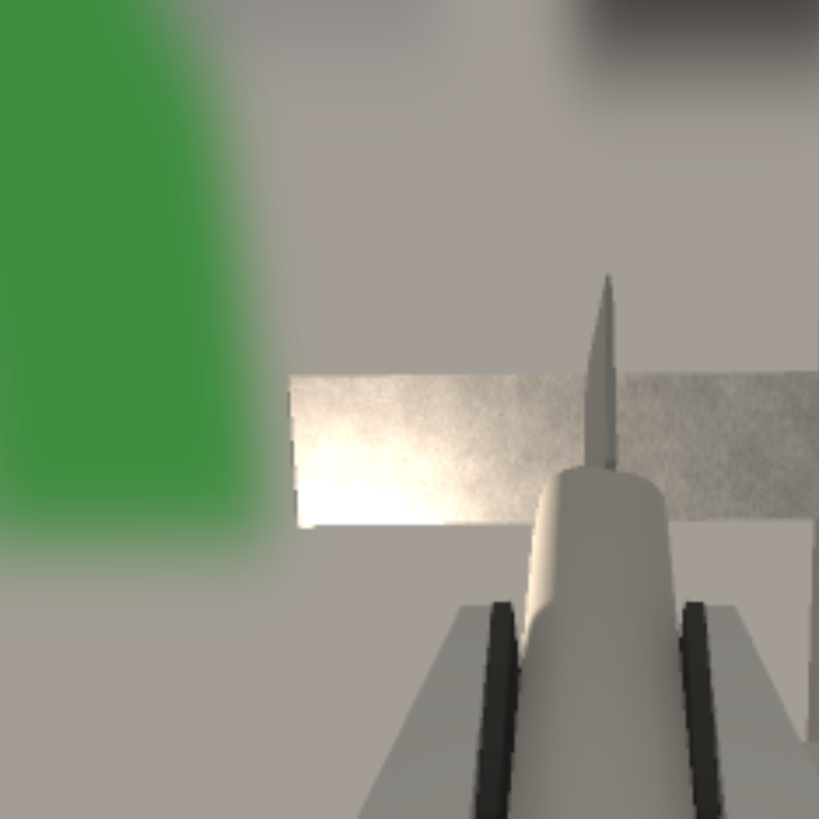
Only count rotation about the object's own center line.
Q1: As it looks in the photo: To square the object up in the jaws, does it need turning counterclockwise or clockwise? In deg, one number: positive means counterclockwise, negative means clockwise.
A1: 11
